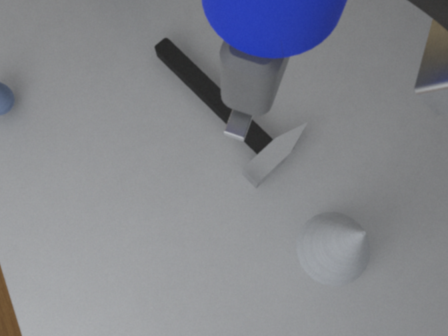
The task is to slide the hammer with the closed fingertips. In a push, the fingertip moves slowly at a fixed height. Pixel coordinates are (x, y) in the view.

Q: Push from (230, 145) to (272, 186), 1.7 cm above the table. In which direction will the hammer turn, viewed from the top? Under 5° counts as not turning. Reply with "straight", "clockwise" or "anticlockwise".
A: anticlockwise
